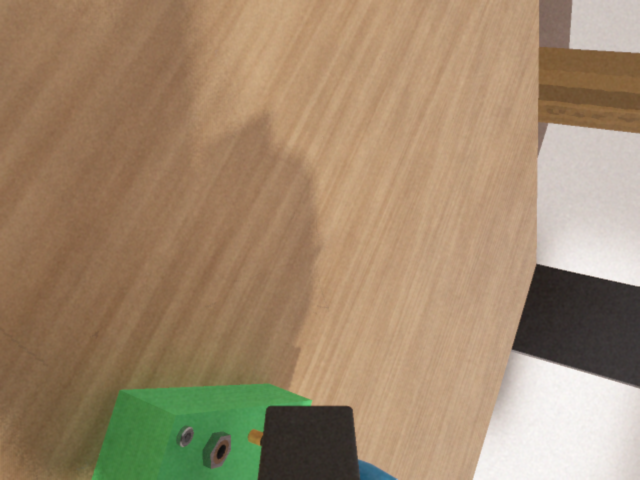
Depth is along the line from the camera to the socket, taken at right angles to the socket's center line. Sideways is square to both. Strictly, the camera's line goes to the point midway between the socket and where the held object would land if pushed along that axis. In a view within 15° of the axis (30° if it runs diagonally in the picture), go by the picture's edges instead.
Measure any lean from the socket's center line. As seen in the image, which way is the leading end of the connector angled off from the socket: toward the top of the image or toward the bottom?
bottom
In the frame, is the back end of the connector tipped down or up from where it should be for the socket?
up
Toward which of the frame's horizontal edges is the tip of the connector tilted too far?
Toward the bottom edge
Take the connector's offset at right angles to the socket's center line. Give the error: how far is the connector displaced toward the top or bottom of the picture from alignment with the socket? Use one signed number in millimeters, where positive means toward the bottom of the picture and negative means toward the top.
-7 mm
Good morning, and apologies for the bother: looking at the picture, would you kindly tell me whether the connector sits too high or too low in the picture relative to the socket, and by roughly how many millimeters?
Too high, by 7 mm
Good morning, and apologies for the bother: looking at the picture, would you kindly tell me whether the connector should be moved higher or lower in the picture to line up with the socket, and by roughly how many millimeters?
Lower, by 7 mm
